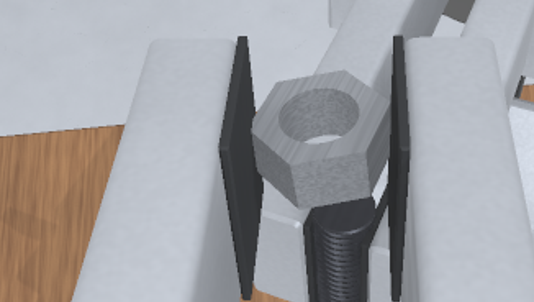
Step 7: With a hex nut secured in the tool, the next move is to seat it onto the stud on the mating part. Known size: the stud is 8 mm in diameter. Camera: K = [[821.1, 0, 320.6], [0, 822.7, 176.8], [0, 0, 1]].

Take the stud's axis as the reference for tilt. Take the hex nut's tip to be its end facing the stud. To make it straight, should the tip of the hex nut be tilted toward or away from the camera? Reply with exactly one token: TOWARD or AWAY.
AWAY
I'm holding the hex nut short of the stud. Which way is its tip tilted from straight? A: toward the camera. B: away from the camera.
A
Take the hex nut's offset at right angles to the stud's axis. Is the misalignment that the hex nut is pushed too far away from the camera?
No
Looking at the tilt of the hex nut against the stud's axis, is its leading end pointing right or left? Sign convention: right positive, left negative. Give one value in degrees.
5
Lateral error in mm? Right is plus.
-2 mm
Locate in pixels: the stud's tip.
(344, 206)
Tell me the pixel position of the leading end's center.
(326, 161)
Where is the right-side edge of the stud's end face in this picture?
(376, 205)
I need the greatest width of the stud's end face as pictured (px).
64 px
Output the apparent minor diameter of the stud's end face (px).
52 px
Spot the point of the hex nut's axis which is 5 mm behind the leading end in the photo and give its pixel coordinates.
(320, 127)
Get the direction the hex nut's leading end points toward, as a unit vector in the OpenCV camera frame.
[0.12, 0.69, 0.72]
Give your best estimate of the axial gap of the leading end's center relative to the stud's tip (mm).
12 mm
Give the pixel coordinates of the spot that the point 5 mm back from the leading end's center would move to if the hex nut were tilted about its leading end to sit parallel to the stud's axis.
(325, 131)
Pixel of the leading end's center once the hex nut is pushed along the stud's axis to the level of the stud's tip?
(328, 222)
